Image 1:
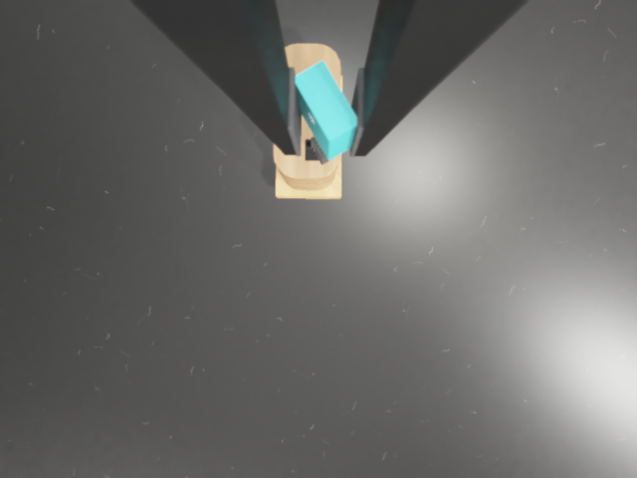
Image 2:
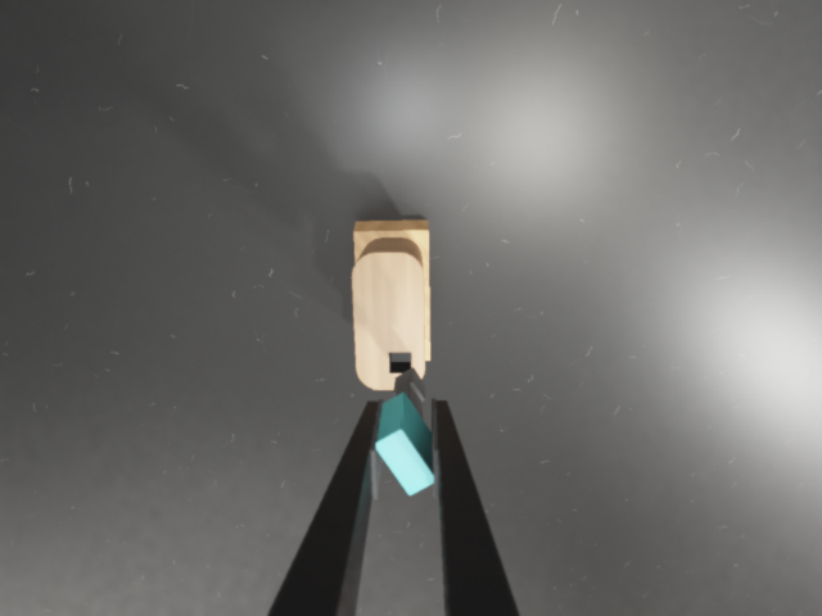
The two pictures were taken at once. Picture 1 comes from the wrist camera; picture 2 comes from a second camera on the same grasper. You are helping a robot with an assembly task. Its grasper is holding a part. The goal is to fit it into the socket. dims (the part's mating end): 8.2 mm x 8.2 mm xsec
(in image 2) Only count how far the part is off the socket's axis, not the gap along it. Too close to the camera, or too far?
Too far.
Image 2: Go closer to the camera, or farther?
Closer.
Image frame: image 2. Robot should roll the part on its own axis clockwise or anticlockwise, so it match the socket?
clockwise
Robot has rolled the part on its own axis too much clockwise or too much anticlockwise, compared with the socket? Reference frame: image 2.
anticlockwise
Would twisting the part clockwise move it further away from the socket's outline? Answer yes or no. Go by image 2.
No
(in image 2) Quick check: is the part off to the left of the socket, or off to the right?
It's off to the right.
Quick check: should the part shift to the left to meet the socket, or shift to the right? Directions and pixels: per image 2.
It should shift to the left.
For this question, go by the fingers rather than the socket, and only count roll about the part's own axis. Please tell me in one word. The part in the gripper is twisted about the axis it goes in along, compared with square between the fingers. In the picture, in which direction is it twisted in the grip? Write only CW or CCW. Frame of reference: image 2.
CCW
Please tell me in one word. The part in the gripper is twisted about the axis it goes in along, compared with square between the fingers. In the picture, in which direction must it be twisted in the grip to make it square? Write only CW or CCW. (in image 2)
CW
